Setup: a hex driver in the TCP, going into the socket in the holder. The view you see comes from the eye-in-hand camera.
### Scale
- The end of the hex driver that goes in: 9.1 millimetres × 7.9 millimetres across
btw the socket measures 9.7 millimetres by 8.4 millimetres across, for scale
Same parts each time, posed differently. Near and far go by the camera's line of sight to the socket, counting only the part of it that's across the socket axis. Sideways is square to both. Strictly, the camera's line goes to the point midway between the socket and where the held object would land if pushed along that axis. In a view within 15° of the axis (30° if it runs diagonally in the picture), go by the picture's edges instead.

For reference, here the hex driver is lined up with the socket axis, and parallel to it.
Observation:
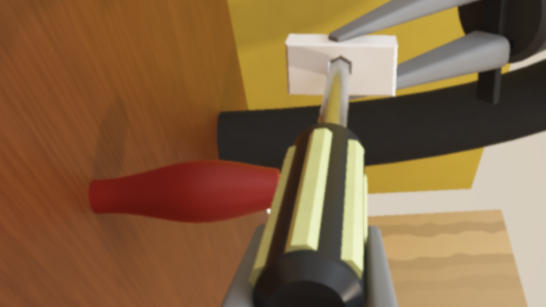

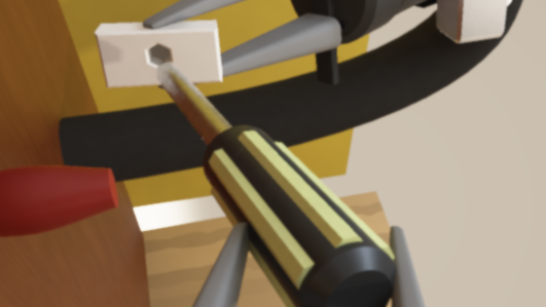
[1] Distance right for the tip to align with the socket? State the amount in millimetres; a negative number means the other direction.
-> -4.3
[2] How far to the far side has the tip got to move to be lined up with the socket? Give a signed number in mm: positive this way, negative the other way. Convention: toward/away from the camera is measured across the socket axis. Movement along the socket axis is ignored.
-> -1.8

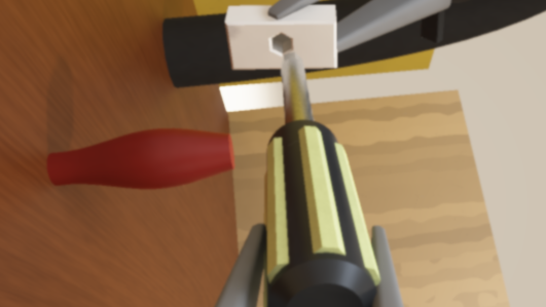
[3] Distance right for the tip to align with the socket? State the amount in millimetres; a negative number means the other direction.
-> -4.6
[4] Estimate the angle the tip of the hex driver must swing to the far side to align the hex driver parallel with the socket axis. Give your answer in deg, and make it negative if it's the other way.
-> -12.8

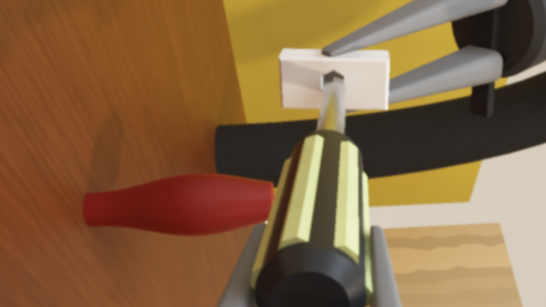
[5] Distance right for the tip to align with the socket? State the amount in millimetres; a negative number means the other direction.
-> -1.6
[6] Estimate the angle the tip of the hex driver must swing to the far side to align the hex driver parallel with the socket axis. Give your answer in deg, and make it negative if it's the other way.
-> -2.1
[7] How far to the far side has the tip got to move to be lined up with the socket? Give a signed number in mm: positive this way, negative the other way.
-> -1.1

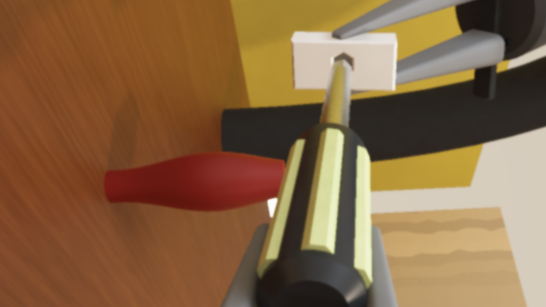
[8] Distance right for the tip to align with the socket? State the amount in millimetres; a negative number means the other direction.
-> 0.4
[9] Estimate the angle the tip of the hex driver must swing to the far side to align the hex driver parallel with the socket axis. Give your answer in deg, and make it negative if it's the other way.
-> 0.0
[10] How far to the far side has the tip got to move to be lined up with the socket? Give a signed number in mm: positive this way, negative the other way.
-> 2.2

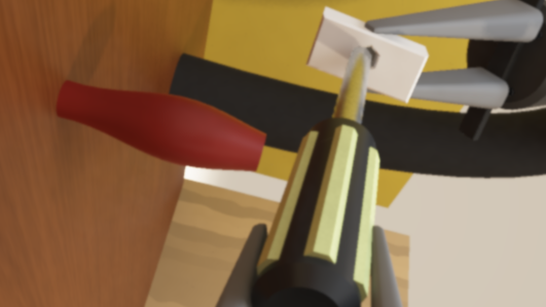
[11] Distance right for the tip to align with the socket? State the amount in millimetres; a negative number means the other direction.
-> 2.3
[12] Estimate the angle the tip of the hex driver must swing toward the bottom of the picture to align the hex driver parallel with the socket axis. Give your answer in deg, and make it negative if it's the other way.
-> 2.6
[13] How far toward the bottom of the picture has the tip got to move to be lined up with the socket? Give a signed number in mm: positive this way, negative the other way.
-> 1.2

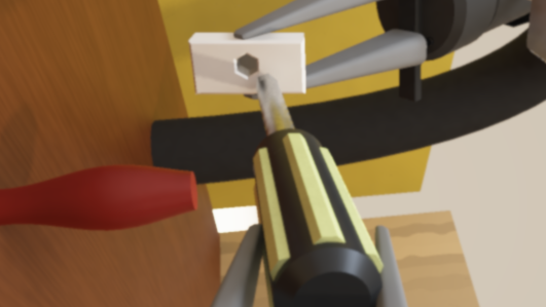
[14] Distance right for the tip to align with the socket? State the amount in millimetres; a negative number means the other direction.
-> -9.5
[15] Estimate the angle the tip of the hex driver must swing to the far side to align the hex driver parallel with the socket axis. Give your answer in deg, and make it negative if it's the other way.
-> -4.5
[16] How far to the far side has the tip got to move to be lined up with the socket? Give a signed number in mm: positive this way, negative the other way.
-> -3.6

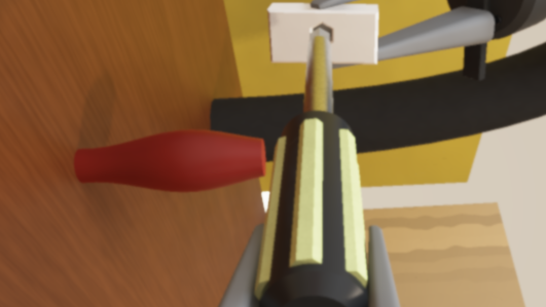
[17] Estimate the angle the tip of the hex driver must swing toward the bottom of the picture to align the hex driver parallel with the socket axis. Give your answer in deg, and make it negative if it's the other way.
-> 5.9
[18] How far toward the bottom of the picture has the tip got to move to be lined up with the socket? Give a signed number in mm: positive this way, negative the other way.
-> 1.5
